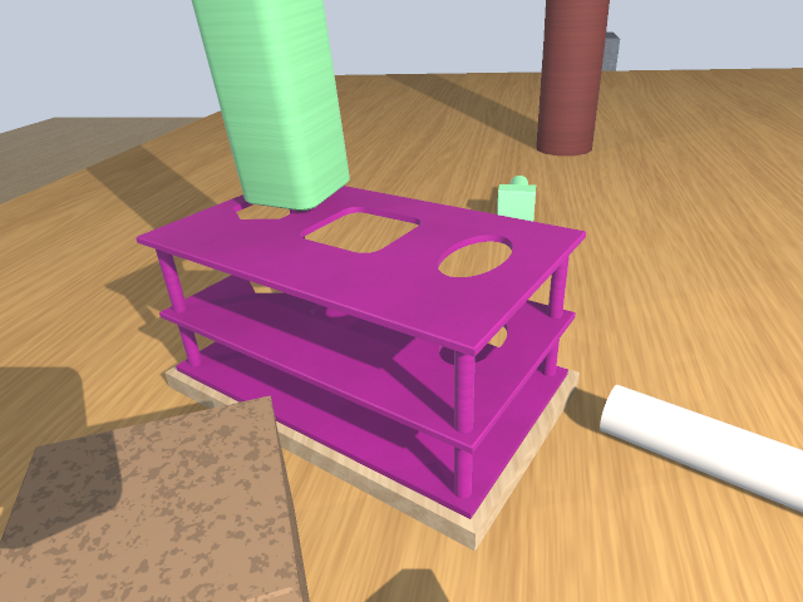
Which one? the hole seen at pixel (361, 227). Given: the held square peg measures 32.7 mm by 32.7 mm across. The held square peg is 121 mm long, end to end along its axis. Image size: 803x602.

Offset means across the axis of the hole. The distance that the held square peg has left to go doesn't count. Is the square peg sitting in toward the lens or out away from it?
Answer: out

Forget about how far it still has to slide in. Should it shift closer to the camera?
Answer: Yes

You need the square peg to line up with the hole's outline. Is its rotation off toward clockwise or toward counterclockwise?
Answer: It's off toward counterclockwise.

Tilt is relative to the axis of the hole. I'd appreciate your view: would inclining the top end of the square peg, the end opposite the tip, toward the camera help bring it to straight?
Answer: No

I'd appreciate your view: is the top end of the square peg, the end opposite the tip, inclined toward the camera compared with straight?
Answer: Yes

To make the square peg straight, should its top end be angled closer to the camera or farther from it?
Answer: It should be angled farther from the camera.

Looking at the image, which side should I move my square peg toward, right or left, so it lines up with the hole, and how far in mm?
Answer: Right, 20.8 mm

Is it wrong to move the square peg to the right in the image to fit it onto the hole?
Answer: No

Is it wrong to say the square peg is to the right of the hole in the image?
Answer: Yes

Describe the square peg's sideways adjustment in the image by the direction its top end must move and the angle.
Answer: Right, 3°

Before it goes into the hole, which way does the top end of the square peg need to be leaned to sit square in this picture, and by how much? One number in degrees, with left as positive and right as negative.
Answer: -3°

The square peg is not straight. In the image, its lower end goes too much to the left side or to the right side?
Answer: right
